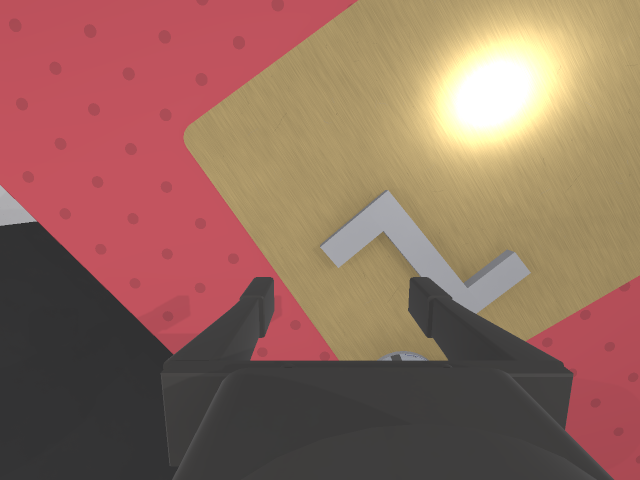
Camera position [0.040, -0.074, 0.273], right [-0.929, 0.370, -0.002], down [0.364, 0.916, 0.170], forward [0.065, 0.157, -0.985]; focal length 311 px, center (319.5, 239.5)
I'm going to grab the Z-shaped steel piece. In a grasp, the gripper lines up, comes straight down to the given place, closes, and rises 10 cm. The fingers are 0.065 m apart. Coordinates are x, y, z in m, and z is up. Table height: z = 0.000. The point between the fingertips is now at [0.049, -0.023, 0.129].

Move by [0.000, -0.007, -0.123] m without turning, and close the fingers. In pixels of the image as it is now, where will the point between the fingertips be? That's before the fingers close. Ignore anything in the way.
[329, 238]

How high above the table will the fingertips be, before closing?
0.006 m

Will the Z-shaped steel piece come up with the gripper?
No.
